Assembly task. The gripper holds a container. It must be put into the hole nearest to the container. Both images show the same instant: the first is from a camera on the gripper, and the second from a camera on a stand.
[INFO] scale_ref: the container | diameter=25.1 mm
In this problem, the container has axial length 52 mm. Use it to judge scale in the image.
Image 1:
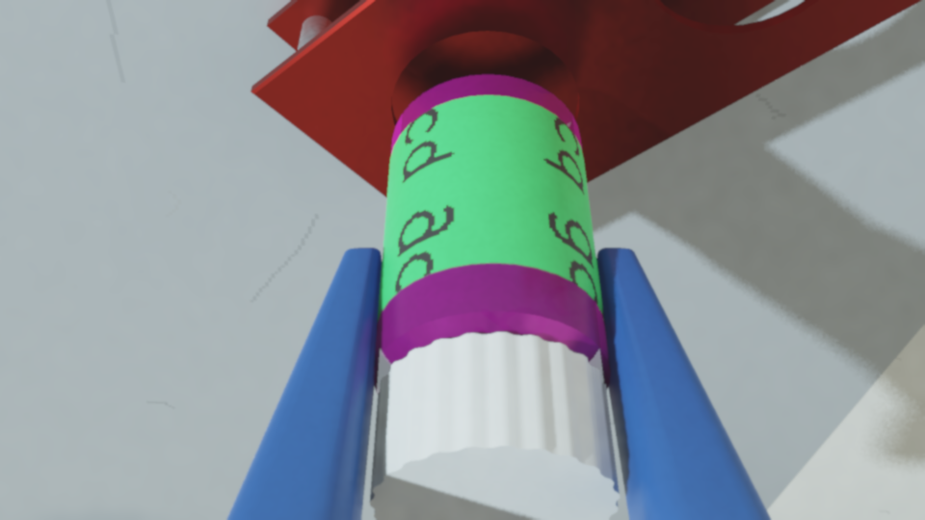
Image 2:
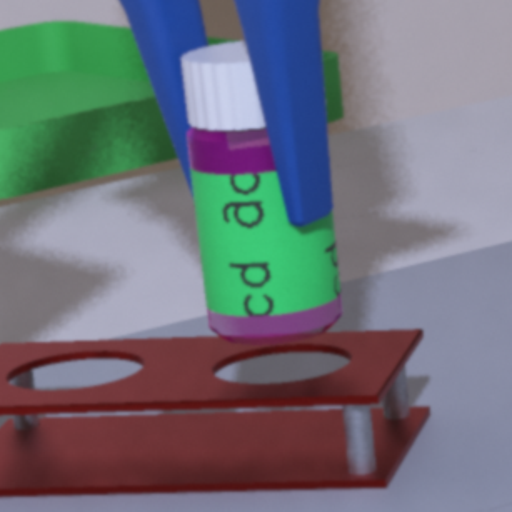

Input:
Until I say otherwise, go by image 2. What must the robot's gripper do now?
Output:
It's lined up and straight, so guide it straight in.
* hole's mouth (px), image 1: x=485, y=110
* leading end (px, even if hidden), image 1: x=485, y=140
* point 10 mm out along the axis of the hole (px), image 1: x=486, y=159
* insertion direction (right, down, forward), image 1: [0.00, -0.76, 0.65]
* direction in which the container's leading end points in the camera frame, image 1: [0.00, -0.76, 0.65]
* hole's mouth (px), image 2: x=282, y=363
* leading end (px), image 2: x=276, y=328
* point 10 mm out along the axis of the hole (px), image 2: x=276, y=311
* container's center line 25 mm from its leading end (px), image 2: x=262, y=198
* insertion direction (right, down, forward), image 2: [0.08, 0.96, 0.28]
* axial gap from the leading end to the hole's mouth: 6.8 mm
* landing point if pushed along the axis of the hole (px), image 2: x=280, y=363
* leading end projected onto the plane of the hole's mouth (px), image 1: x=485, y=108
